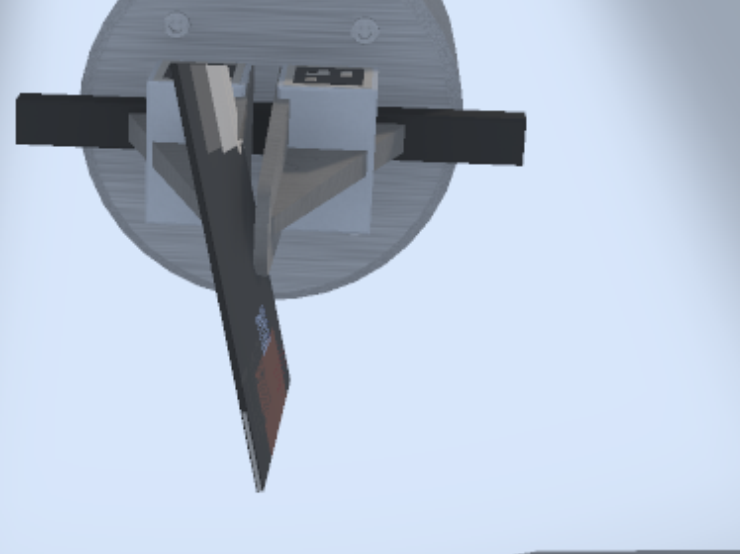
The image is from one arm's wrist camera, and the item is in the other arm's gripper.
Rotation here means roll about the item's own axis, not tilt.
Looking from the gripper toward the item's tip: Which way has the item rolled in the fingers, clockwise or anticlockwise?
Clockwise
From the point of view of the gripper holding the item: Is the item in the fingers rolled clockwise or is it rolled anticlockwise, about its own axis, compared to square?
Clockwise
